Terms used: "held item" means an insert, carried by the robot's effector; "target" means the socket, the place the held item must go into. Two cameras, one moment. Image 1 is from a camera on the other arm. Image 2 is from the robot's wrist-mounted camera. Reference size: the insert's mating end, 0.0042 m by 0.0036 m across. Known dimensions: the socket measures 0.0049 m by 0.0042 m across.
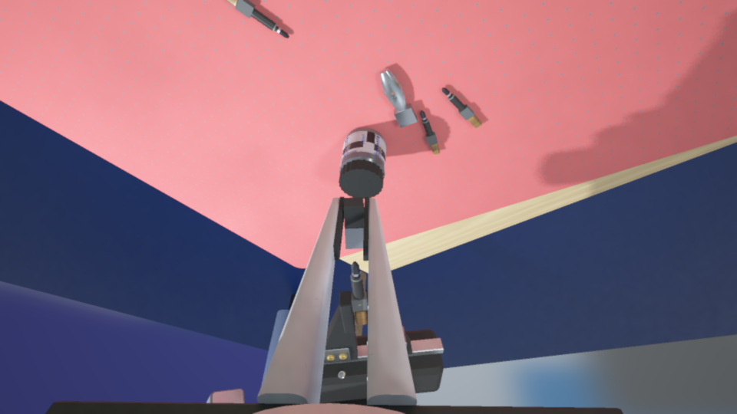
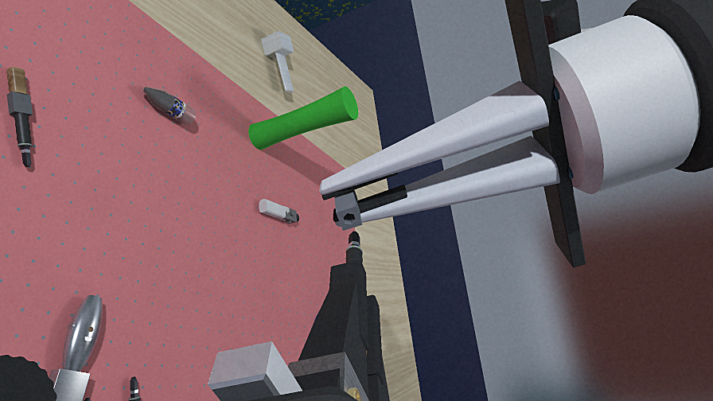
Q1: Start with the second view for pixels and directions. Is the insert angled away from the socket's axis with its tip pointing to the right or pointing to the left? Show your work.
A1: Tip at [354, 232]
10 mm back along its center line: [354, 250]
If it were straight, that would be at [356, 248]
The difference has a component of 2.7 px to the left
At about 2.83 px/mm, that's 2.7 / 2.83 = 1.0 mm
Its rear end leans asin(1.0 / 10) = 6° that way, so its tip points to the right
=> Right
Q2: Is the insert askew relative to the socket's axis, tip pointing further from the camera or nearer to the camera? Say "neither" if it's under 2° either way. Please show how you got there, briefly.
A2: Tip at [354, 232]
10 mm back along its center line: [354, 250]
If it were straight, that would be at [356, 248]
The difference has a component of 2.0 px further from the camera
At about 2.34 px/mm, that's 2.0 / 2.34 = 0.9 mm
Its rear end leans asin(0.9 / 10) = 5° that way, so its tip points nearer to the camera
=> Nearer
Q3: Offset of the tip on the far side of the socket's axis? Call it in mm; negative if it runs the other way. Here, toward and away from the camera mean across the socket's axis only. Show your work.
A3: The second view: tip at [354, 232], socket at [349, 218]
The first view: tip at [354, 262], socket at [354, 243]
Let g be the gap along the axis, d the offset away from the second view's camera, and s the offset to the right in the second view
s ≈ 1.1 mm
In the second view it looks 5.5 mm out along the axis: 0.51 g + 0.86 d - 0.01 s = 5.5
In the first view it looks 9.6 mm out along the axis: 0.77 g - 0.12 d + 0.62 s = 9.6
Solving: g = 11.5 mm, d = -0.4 mm
=> -0.4
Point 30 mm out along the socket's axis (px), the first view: [355, 286]
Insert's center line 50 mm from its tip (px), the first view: [361, 317]
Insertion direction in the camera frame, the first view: [0.00, -0.84, -0.54]
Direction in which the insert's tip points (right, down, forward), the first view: [-0.05, -0.77, -0.64]
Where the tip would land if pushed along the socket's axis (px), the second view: [351, 217]
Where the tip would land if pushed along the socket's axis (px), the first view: [354, 244]
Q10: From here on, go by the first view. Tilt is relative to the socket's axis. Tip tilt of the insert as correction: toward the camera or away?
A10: As correction, the tip should be tilted 6° away from the camera.
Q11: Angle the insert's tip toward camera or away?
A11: away
